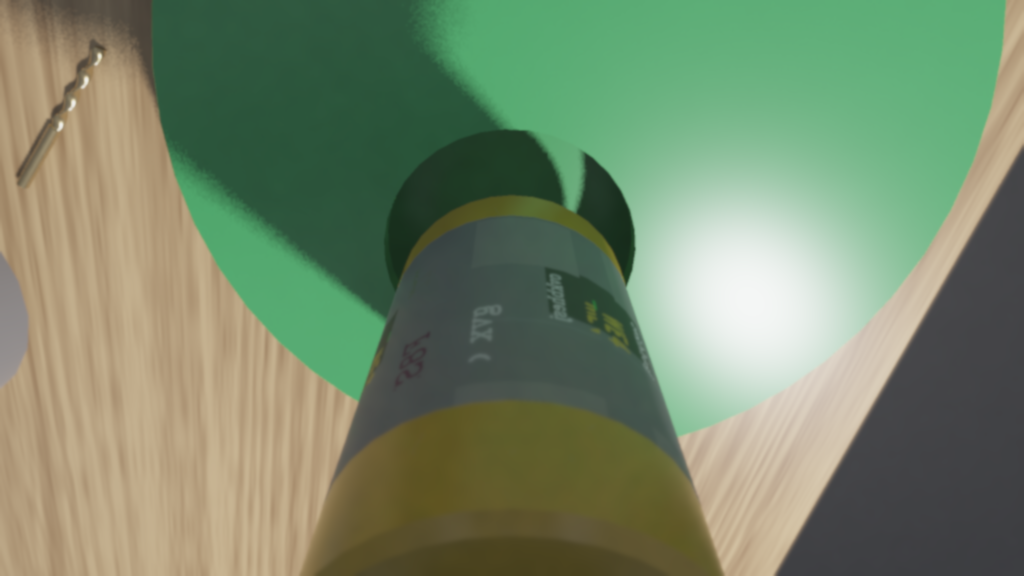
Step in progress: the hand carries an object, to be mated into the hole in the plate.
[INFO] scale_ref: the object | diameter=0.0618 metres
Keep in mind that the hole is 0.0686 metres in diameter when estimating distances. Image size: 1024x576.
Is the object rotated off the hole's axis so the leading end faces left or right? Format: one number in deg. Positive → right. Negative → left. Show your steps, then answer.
Leading end at [511, 297]
50 mm back along its center line: [511, 412]
If it were straight, that would be at [514, 409]
The difference has a component of 2.3 px left
At about 4.74 px/mm, that's 2.3 / 4.74 = 0.5 mm
Its rear end leans asin(0.5 / 50) = 1° that way, so its leading end points right
Final answer: 1
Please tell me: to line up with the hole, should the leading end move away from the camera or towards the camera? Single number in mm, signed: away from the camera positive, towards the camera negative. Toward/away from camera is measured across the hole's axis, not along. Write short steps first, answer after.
Leading end at [511, 297], hole at [510, 255]
Gap along the axis ≈ 0.6 mm
Pushed straight in, it lands at [511, 296]
Its miss has a component of 41.3 px away from the camera
Scale that way ≈ 3.23 px/mm
Offset = 41.3 / 3.23 = 12.8 mm
Final answer: -12.8
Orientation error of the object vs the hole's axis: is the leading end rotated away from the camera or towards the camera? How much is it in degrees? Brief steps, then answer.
If it were straight, the object would be seen about 28° from end-on
It's seen about 29° from end-on
Its rear end leans 29 - 28 = 1° away from the camera, so its leading end points towards the camera
Final answer: 1 degree towards
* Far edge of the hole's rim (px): [512, 359]
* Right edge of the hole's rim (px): [635, 252]
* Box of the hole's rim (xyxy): [384, 129, 635, 359]
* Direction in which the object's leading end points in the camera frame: [0.00, -0.47, 0.88]
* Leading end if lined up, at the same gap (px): [510, 256]
